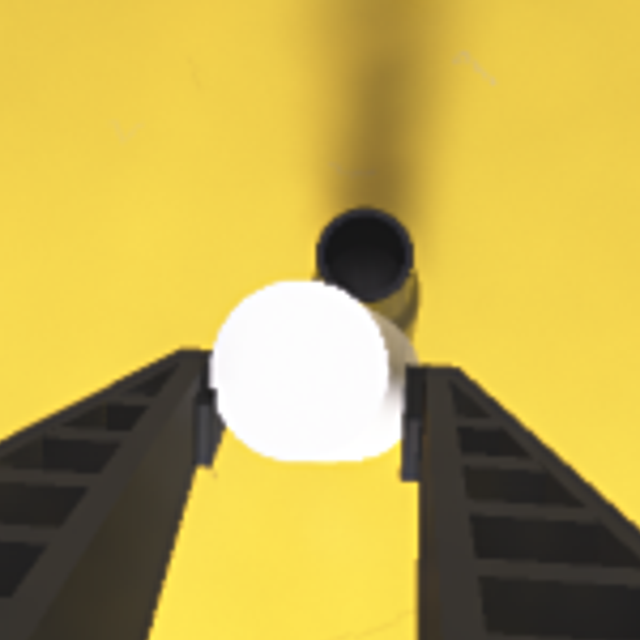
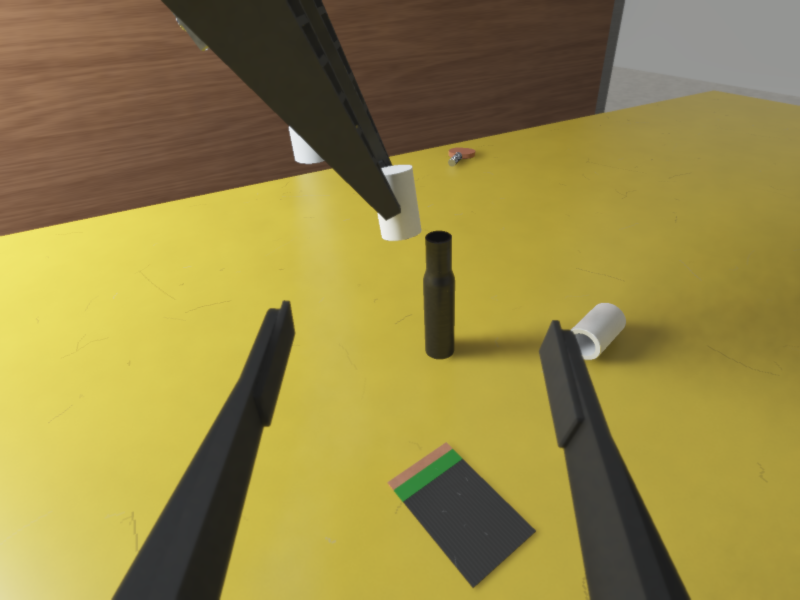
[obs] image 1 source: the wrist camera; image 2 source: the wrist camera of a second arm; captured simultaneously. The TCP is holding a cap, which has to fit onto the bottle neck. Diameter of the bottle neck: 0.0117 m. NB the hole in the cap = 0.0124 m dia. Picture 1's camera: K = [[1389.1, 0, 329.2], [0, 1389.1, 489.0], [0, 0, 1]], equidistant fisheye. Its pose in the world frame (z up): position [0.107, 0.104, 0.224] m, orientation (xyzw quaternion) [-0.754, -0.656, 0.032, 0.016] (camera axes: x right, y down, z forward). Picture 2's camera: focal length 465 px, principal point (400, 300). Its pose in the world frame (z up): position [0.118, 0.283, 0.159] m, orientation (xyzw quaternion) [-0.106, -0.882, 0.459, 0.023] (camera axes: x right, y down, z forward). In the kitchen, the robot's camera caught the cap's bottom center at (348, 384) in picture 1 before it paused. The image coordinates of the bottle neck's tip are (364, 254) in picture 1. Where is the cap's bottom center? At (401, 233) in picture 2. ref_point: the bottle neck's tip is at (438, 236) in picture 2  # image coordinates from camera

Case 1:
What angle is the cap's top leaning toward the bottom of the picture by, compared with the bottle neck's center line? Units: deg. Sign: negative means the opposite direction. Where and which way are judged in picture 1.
+5

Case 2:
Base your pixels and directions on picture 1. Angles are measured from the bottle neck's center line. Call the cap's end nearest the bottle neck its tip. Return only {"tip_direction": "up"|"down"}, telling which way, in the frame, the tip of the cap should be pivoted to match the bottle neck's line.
{"tip_direction": "down"}

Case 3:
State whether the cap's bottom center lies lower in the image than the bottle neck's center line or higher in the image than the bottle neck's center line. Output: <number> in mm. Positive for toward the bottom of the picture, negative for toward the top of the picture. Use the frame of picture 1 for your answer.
+15.7

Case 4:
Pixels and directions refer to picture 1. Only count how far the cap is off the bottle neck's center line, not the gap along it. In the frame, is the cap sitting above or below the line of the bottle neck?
Below

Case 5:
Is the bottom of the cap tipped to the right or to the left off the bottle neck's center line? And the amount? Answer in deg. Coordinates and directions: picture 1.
Right, 9°

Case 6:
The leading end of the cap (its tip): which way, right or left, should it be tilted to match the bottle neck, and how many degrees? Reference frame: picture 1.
Left, 9°

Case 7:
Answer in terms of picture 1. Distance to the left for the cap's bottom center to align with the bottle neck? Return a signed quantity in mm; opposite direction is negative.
-2.0

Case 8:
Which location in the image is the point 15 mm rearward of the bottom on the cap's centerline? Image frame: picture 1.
(323, 377)

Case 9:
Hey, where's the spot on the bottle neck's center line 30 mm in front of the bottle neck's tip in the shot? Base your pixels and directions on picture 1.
(364, 182)

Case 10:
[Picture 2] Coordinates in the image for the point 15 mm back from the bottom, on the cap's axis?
(396, 199)

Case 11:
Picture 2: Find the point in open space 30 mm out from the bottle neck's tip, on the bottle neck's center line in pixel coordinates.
(437, 168)

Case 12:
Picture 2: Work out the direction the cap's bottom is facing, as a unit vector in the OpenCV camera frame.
[0.16, 0.89, 0.44]

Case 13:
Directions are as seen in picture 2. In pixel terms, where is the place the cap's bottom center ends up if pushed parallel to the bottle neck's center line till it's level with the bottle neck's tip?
(402, 237)

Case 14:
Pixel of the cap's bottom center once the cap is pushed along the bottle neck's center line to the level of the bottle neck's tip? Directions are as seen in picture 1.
(348, 386)
